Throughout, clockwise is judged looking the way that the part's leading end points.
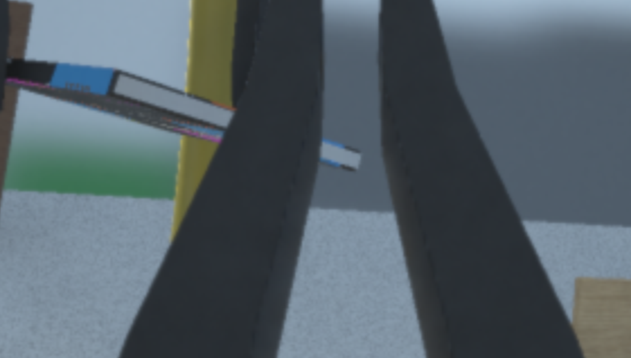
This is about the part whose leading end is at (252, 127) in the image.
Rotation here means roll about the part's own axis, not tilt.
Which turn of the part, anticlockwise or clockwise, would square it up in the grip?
Clockwise

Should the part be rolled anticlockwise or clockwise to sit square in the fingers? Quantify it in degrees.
12° clockwise
